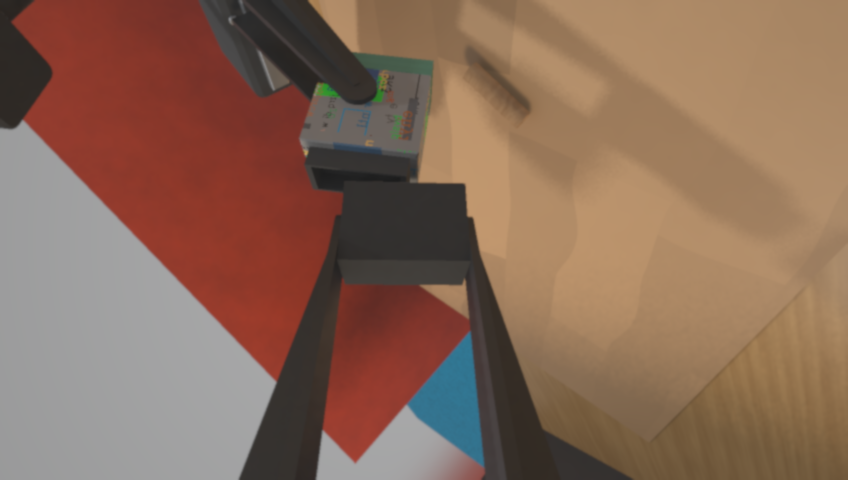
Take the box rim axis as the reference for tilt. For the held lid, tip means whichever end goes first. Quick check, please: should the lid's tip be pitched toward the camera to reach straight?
Yes

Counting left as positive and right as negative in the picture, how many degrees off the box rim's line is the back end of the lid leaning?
-7.3°

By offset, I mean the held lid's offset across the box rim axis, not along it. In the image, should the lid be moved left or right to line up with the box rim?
Left

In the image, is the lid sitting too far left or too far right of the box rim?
Right

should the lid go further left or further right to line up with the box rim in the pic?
further left
